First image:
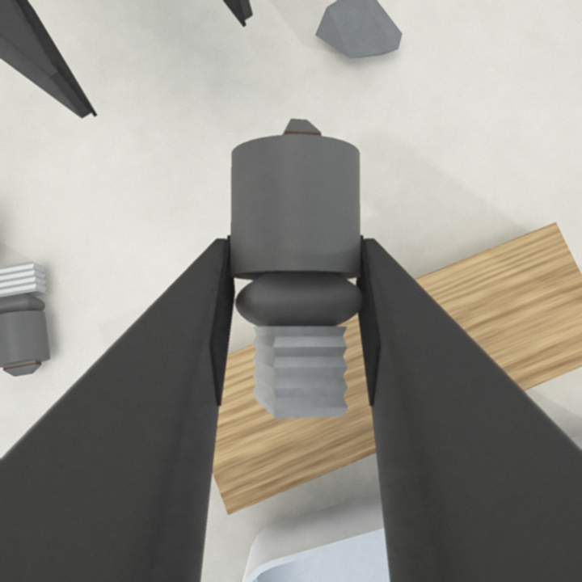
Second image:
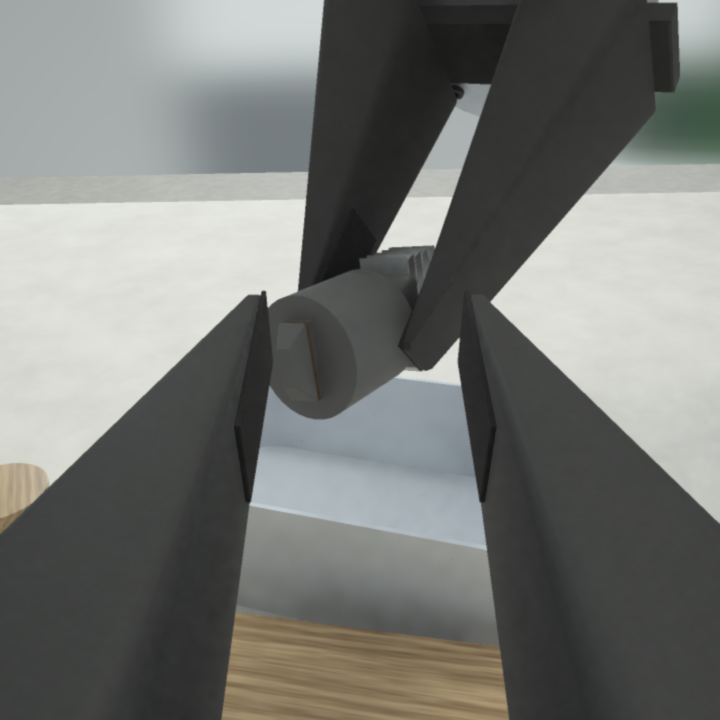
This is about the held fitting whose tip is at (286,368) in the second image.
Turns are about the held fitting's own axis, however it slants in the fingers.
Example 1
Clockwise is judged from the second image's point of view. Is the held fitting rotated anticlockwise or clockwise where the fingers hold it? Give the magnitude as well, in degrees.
Anticlockwise, 11°
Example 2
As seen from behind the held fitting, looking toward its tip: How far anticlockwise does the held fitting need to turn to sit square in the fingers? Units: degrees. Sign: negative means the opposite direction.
11
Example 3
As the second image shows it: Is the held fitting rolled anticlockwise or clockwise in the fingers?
Anticlockwise
